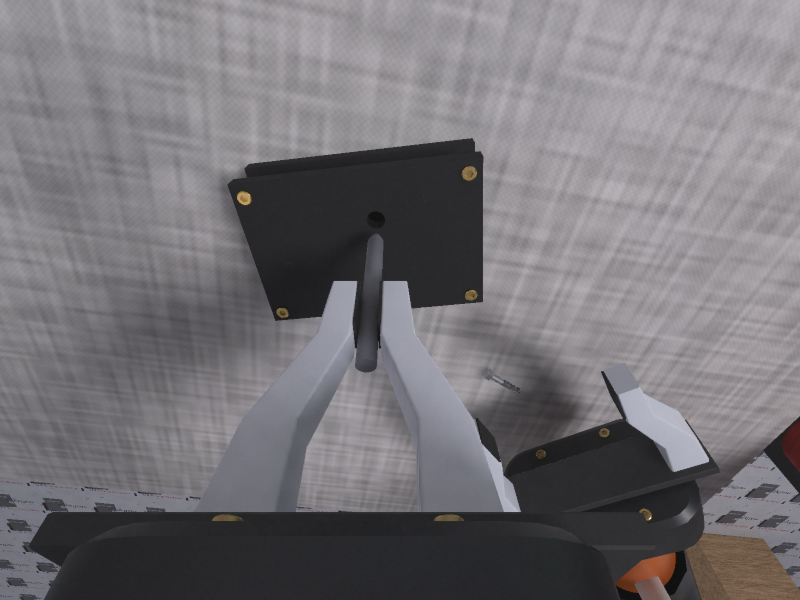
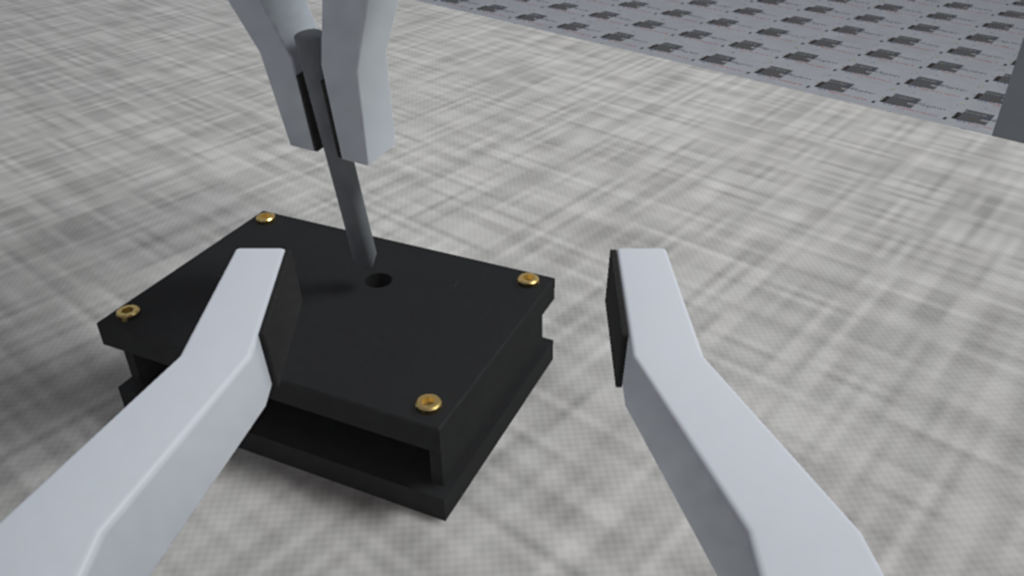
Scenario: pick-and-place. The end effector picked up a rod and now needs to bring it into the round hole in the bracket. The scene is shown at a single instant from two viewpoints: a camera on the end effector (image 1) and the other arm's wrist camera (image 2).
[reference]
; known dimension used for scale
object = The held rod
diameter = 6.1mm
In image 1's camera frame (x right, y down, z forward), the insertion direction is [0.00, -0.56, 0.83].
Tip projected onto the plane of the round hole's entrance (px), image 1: [377, 229]
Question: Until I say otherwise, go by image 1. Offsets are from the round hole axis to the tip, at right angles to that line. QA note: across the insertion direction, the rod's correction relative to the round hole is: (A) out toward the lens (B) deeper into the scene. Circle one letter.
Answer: A
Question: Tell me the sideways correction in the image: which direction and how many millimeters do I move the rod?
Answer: Left, 0.9 mm
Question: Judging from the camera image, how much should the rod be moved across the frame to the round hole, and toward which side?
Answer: 0.9 mm toward the left
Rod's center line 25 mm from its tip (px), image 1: [372, 277]
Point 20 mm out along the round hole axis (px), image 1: [373, 242]
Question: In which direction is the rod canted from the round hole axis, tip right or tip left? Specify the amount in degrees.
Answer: 1 degree left
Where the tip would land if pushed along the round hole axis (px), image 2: [370, 287]
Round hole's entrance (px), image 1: [375, 220]
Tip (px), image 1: [376, 236]
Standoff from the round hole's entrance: 6.9 mm
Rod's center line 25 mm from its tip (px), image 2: [346, 185]
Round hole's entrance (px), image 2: [378, 280]
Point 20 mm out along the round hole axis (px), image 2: [371, 214]
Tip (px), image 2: [367, 265]
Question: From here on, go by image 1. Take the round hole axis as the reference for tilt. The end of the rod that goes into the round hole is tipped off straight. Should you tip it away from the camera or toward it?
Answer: away
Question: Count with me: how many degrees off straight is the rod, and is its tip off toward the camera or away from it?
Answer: 9 degrees, toward the camera.
